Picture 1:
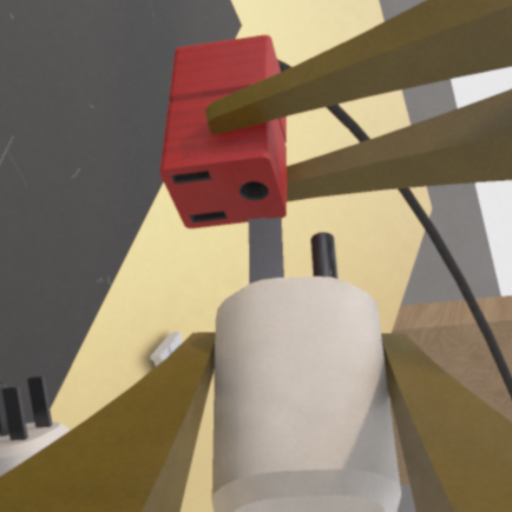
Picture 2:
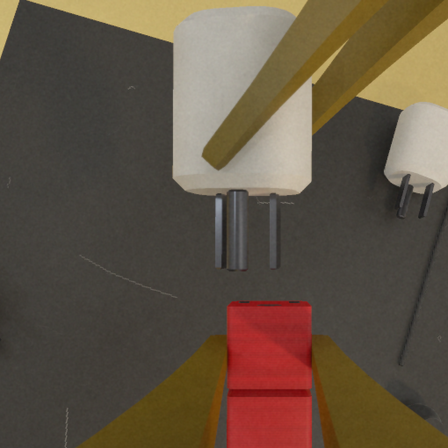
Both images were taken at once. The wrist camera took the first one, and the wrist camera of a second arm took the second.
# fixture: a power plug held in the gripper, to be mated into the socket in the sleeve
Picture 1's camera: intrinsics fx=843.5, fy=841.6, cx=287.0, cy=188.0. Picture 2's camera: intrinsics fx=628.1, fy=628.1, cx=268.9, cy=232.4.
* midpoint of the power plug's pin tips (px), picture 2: (243, 269)
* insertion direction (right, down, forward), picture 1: [0.00, -0.77, 0.64]
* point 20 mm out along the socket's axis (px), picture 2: (269, 221)
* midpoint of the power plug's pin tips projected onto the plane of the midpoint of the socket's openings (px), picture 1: (292, 205)
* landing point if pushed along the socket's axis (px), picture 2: (243, 306)
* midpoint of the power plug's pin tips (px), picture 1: (292, 238)
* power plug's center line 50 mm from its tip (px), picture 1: (305, 492)

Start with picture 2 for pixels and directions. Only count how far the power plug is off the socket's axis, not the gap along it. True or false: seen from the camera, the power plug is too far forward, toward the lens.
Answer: True

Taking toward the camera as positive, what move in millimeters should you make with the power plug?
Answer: -12.3 mm
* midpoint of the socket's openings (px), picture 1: (225, 194)

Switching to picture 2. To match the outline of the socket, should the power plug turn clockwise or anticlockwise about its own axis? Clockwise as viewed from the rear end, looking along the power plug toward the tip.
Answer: anticlockwise

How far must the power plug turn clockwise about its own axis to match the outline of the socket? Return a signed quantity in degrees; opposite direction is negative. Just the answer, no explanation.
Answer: -10

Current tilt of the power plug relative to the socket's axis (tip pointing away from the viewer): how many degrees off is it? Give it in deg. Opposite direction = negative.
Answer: +2

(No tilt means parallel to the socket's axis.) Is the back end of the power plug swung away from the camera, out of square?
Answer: No
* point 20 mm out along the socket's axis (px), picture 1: (220, 279)
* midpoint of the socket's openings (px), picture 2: (269, 303)
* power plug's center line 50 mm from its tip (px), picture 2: (244, 48)

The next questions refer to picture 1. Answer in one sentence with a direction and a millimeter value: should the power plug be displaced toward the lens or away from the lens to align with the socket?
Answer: It should be displaced 2.8 mm toward the lens.

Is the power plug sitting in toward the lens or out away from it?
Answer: out
